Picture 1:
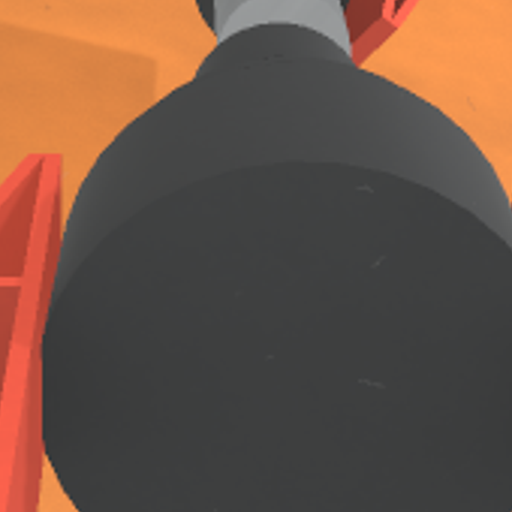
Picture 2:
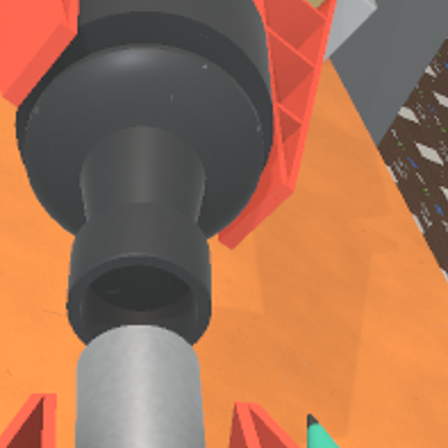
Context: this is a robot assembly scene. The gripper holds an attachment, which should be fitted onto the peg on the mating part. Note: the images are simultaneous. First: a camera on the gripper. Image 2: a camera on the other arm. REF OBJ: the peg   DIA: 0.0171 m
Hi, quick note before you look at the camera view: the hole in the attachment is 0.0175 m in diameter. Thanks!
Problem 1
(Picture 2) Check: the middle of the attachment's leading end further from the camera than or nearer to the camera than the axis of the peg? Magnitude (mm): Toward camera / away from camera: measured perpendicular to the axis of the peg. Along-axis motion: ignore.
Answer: Further, 2.0 mm

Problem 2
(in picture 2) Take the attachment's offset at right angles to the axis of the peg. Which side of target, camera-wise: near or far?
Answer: Far.

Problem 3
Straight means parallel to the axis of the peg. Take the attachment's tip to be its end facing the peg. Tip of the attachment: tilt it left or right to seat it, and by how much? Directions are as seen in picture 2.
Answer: Right by 2°

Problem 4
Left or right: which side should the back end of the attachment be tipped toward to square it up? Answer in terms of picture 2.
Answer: Left

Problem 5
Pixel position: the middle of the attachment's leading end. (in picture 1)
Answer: [277, 107]

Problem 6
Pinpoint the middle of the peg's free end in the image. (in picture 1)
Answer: [284, 53]

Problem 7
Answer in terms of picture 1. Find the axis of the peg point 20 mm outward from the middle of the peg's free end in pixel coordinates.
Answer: [293, 116]

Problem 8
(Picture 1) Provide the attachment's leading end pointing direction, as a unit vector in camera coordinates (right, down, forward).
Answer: [-0.01, -0.48, 0.88]

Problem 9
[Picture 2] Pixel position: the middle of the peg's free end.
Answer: [137, 371]

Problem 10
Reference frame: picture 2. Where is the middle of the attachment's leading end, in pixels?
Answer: [138, 312]

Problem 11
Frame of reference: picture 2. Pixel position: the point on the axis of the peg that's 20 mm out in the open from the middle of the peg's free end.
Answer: [135, 277]

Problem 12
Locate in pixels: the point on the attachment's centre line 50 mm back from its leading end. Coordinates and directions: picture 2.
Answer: [144, 116]

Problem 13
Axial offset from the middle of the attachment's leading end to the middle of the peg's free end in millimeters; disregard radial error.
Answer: 14.5 mm

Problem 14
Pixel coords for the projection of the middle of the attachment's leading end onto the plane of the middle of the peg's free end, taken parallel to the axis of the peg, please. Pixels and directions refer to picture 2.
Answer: [141, 381]

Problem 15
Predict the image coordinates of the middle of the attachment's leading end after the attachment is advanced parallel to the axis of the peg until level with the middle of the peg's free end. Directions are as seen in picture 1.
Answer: [270, 62]

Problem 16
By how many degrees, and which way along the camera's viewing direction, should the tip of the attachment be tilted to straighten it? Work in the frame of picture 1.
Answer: 2° toward the camera
